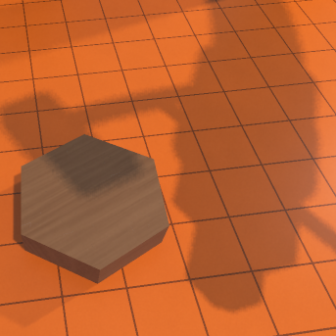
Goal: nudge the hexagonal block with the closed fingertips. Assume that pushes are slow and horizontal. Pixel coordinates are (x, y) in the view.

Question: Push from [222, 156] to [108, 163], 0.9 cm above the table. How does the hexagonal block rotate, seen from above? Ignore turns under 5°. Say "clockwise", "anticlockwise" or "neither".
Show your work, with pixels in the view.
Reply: In the view, it goes mostly left.
The center of mass is at [90, 203].
The push's line passes above the center of mass.
Pushing left, above the center of mass, turns it counterclockwise.
Answer: anticlockwise
